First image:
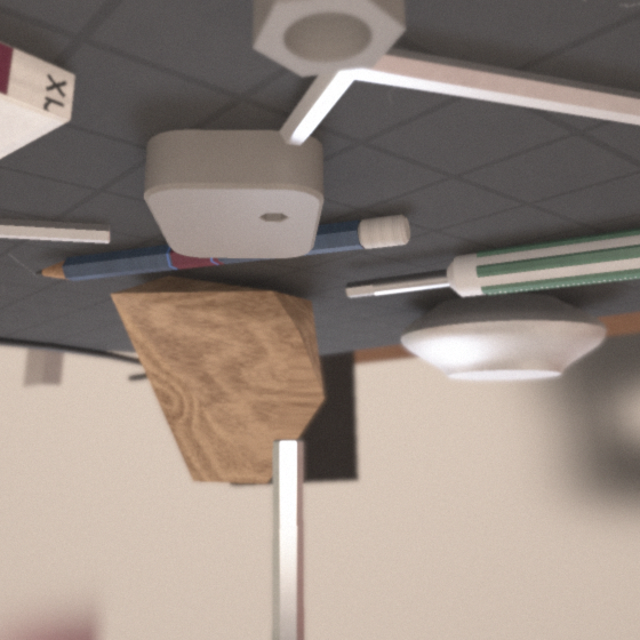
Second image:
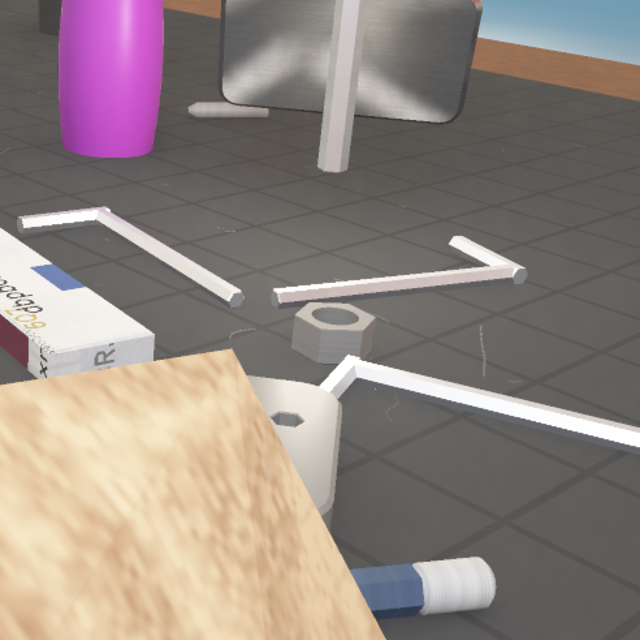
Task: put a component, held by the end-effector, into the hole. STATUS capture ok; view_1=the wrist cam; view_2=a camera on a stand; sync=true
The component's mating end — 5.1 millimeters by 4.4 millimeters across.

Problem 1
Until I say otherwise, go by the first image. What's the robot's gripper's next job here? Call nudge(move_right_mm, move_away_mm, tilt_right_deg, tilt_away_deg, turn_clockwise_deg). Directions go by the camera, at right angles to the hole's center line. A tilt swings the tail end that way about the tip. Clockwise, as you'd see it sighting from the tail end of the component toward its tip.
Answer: nudge(-2.7, 10.8, 0, 0, 0)
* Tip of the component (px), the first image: (288, 439)
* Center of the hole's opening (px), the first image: (273, 217)
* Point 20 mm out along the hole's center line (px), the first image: (273, 315)
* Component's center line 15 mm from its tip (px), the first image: (288, 536)
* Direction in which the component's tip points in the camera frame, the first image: [0.01, -0.95, 0.30]
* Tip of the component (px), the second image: (332, 170)
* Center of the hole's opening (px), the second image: (287, 418)
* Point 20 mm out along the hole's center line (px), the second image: (298, 315)
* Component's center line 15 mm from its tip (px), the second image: (342, 82)
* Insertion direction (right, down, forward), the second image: [-0.05, 0.92, 0.39]
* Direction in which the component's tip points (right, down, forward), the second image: [-0.05, 0.92, 0.39]
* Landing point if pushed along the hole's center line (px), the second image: (306, 395)
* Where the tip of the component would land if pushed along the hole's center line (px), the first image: (288, 199)
